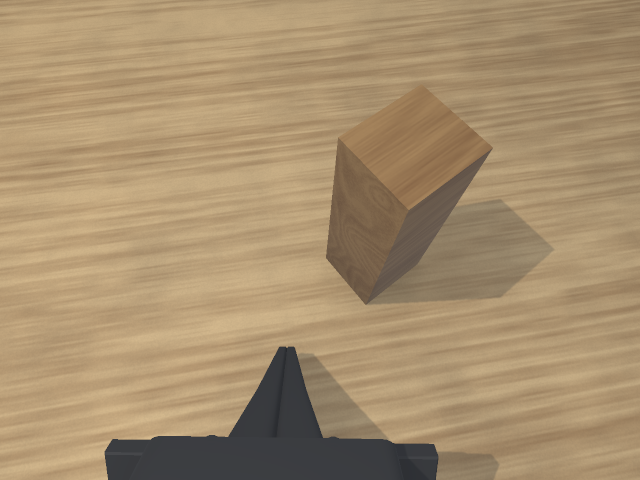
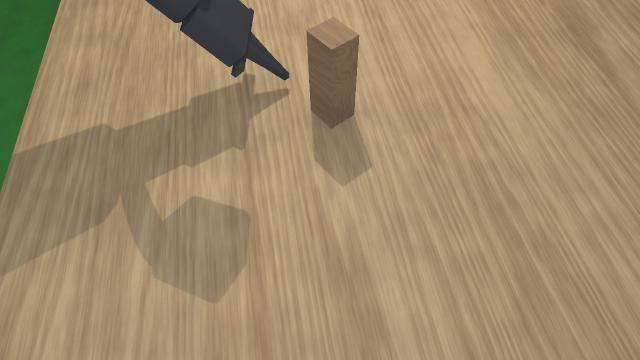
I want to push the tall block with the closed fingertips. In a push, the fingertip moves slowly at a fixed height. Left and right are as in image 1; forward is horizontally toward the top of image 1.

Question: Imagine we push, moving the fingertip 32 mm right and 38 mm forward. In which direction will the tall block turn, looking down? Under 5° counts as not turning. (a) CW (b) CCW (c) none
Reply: c
